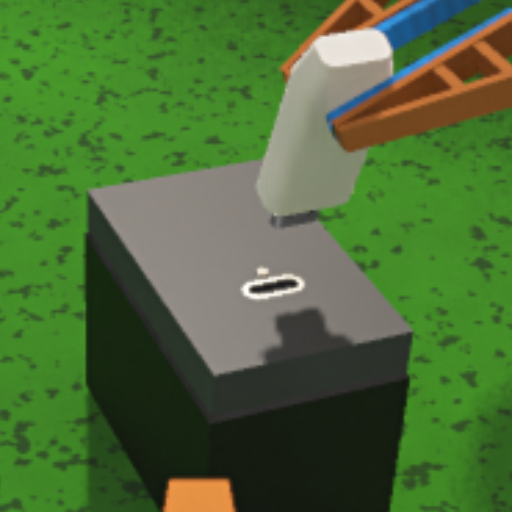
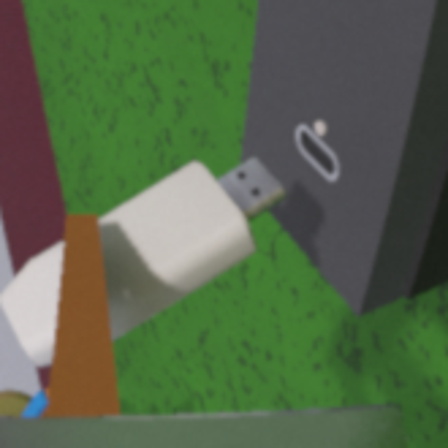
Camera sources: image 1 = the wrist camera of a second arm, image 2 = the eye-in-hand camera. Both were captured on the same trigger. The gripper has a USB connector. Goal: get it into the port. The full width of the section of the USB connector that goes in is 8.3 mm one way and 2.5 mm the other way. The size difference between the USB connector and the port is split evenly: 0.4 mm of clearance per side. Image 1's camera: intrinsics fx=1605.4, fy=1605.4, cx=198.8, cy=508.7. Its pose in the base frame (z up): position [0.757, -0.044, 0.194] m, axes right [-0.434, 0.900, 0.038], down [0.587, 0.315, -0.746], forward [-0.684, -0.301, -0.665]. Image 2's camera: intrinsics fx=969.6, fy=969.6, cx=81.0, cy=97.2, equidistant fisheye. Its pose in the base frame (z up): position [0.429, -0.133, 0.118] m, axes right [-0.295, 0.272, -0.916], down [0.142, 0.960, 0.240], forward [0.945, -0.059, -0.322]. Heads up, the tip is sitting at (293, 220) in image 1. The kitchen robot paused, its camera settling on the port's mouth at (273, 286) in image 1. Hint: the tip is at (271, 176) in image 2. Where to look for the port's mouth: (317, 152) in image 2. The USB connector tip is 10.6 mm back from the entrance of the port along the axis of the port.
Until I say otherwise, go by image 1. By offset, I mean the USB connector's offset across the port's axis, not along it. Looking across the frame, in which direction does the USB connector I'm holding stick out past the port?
To the right.

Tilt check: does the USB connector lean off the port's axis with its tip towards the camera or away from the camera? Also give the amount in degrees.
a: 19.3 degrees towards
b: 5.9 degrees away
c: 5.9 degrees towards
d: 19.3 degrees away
d

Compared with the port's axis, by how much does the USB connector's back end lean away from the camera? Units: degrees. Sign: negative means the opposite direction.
-19.3

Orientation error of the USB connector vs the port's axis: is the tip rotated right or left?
left

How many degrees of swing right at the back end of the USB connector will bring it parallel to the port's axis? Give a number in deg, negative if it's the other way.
-9.1

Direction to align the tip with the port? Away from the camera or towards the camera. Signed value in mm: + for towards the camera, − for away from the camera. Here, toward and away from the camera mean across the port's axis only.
4

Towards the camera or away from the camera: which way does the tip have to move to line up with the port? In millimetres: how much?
towards, 4 mm
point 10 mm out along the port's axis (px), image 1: (277, 235)
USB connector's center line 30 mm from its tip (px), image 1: (337, 92)
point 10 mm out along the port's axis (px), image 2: (258, 171)
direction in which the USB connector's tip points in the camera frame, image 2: [0.86, -0.51, 0.08]
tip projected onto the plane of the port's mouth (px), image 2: (335, 155)
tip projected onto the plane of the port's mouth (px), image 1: (288, 275)
